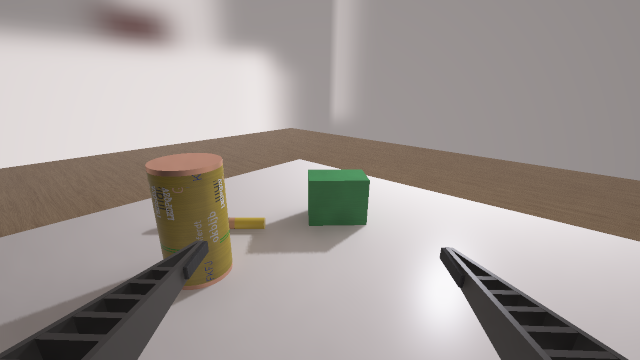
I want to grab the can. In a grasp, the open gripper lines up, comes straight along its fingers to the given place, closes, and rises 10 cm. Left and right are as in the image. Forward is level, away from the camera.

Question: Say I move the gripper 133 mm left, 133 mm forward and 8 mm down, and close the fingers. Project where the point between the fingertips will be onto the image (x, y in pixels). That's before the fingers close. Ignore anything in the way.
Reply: [179, 174]

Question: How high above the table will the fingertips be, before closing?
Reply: 111 mm

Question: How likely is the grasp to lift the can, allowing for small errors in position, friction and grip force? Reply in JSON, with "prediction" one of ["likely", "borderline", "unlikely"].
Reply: {"prediction": "likely"}

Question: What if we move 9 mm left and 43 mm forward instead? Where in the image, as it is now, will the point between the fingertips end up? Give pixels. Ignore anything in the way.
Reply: [307, 210]

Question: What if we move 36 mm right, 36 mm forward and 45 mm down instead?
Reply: [376, 278]

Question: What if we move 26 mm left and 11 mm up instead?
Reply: [267, 228]

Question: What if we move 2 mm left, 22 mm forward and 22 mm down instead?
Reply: [319, 260]
